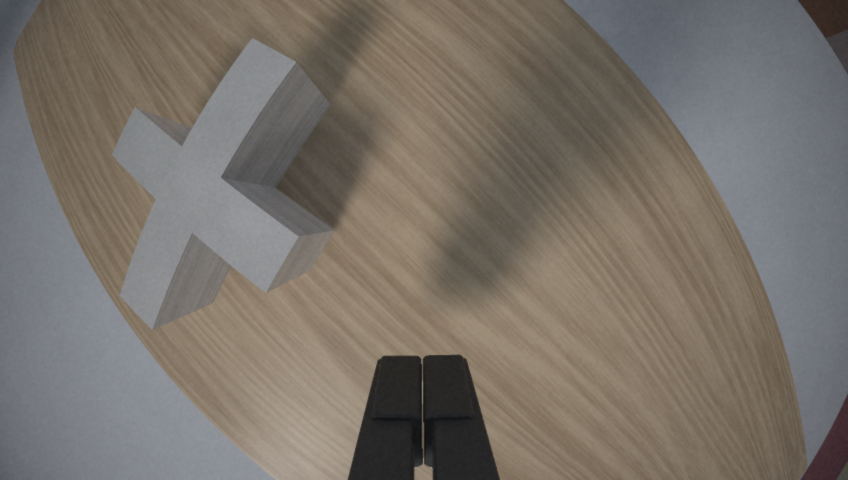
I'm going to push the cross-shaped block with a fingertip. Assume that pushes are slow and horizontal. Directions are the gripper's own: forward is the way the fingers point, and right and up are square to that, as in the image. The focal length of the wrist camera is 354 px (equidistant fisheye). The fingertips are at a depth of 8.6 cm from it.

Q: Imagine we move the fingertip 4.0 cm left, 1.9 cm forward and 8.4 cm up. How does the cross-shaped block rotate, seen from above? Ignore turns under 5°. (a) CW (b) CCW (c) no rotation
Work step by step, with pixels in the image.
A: The push goes from [422, 381] to [269, 57].
In the image, it goes mostly up.
The center of mass is at [220, 192]. Projected to the push's height, it's at [204, 190].
The push's line passes right of the center of mass.
Pushing up, right of the center of mass, turns it counterclockwise.
Answer: b
